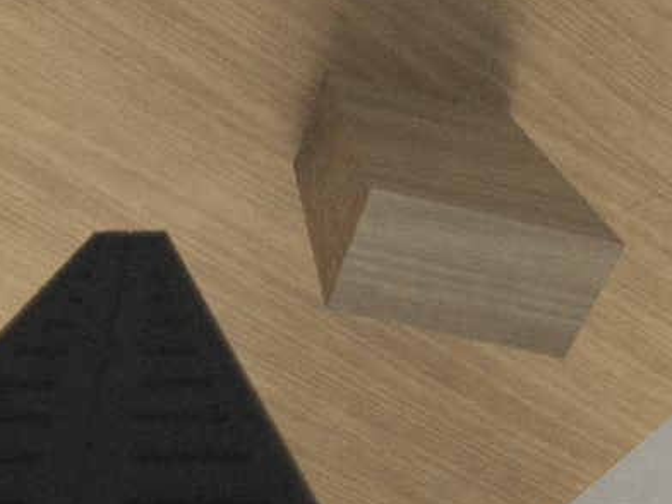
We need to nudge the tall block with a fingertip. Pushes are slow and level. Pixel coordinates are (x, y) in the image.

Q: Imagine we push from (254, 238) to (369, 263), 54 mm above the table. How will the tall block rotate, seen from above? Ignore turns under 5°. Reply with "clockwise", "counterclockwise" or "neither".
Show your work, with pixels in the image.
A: In the image, it goes mostly right.
The center of mass is at (430, 198). Projected to the push's height, it's at (446, 228).
The push's line passes below the center of mass.
Pushing right, below the center of mass, turns it counterclockwise.
Answer: counterclockwise
